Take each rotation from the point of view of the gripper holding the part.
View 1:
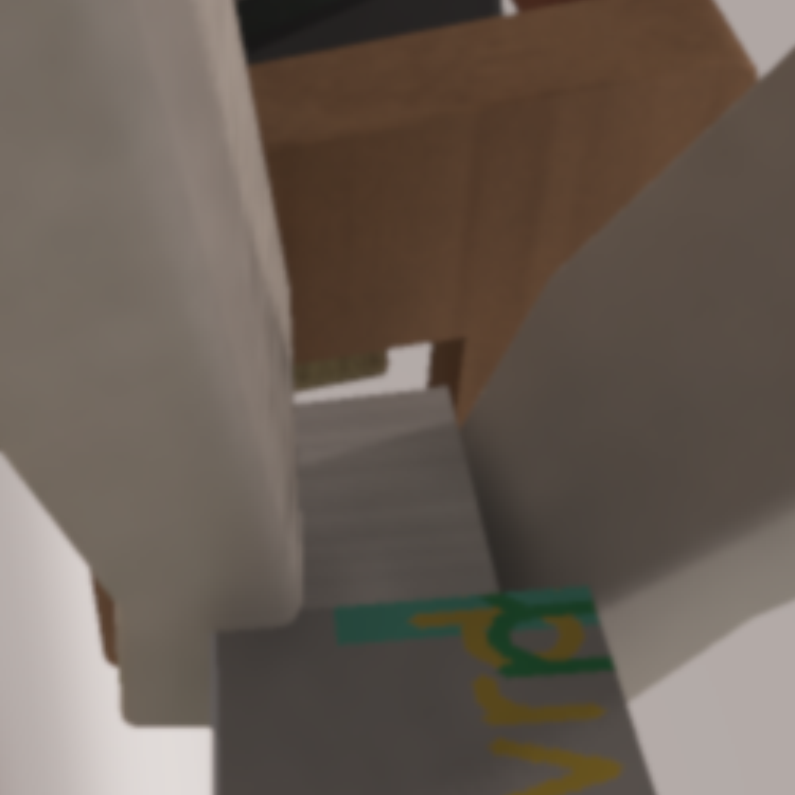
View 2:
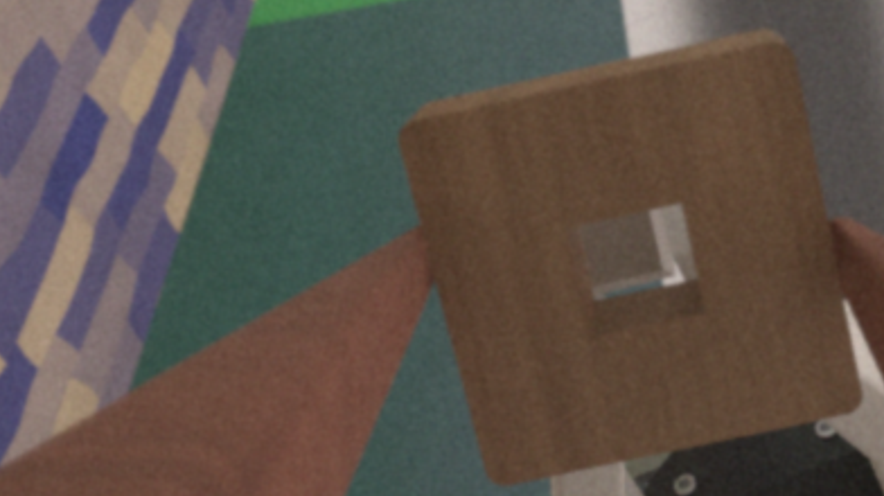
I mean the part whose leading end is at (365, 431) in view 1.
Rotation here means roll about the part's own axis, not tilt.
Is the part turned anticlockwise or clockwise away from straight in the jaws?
Anticlockwise
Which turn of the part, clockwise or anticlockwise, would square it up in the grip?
Clockwise
